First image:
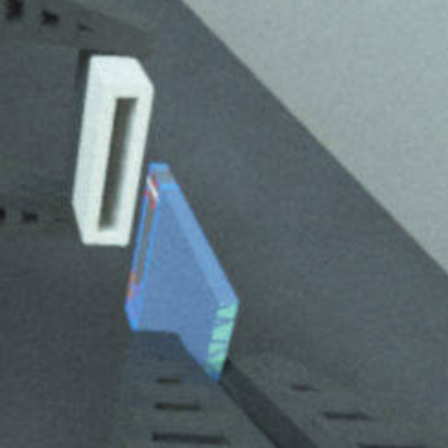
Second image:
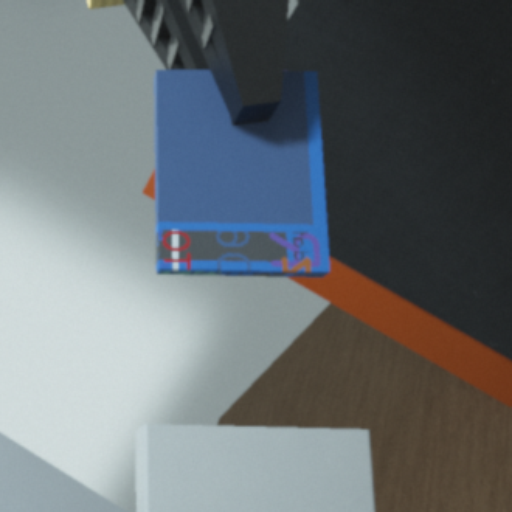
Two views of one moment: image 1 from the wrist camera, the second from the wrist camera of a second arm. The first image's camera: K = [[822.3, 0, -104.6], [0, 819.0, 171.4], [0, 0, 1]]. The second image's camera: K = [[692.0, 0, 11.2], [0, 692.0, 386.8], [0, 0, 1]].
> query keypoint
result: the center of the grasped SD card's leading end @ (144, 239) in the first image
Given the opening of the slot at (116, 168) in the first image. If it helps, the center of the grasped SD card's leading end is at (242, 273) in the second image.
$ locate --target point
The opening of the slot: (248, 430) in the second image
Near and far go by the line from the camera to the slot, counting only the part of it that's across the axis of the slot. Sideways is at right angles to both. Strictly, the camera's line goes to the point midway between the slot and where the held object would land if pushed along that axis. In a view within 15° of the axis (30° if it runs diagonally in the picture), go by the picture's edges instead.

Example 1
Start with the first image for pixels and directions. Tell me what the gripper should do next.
It's lined up and straight, so guide it straight in.
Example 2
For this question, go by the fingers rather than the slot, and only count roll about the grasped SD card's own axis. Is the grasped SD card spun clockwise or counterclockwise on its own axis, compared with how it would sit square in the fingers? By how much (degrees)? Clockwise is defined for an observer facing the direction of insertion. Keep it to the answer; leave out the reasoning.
0°
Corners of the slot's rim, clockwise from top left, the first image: (116, 97), (138, 98), (116, 234), (96, 233)
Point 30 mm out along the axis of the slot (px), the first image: (156, 267)
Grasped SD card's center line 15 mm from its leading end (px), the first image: (169, 301)
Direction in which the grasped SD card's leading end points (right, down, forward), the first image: [0.06, -0.45, 0.89]
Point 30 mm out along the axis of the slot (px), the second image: (240, 225)
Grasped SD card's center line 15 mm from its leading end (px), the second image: (238, 177)
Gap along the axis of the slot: 22.6 mm
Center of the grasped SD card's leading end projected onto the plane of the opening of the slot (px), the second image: (248, 430)
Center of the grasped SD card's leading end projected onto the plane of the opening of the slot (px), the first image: (116, 168)
